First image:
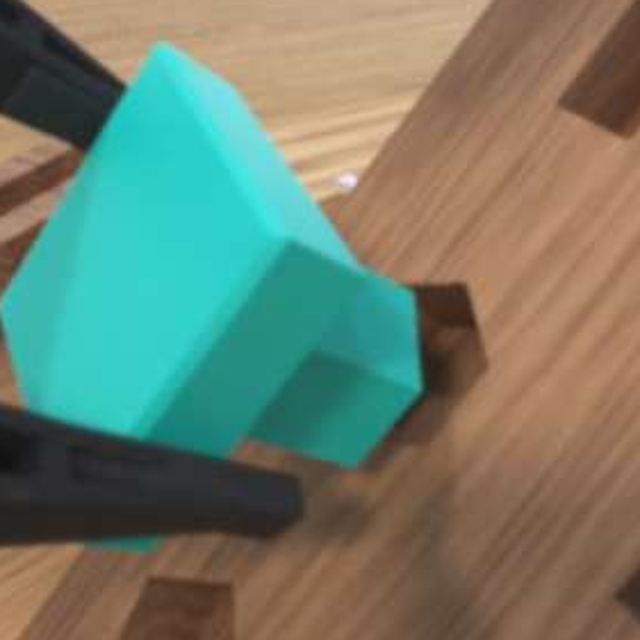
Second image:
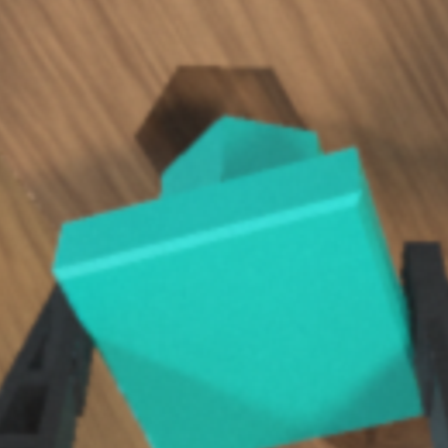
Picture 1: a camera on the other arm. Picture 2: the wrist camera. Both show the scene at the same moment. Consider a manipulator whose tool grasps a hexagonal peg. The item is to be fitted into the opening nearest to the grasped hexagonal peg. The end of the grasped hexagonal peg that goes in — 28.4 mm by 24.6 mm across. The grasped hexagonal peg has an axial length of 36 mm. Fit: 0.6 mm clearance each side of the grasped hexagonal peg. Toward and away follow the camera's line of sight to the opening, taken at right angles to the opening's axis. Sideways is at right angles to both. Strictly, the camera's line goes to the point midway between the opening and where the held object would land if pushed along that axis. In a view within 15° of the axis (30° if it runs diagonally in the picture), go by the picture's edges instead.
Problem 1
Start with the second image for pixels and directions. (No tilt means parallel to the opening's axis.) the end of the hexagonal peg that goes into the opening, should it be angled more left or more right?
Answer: right

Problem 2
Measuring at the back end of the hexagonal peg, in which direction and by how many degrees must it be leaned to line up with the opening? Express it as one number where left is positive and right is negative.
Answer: +2°

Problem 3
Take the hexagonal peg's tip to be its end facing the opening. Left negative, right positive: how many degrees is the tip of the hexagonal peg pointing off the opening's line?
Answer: -2°

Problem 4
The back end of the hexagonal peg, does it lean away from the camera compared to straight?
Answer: Yes

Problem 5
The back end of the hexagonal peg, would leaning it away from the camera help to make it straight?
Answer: No

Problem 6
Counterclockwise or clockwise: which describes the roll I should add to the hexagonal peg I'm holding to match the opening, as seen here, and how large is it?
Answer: Counterclockwise, 11°.

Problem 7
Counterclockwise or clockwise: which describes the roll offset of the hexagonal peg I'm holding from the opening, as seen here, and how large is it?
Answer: Clockwise, 11°.

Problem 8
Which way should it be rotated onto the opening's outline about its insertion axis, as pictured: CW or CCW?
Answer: CCW

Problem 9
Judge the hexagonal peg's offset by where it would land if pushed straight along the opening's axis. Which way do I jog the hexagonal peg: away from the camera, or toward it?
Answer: toward

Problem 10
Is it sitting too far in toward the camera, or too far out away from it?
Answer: Too far out away from it

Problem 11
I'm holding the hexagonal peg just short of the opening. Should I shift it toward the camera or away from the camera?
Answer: I should shift it toward the camera.

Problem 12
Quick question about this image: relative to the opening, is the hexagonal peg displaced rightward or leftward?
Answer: It's displaced rightward.
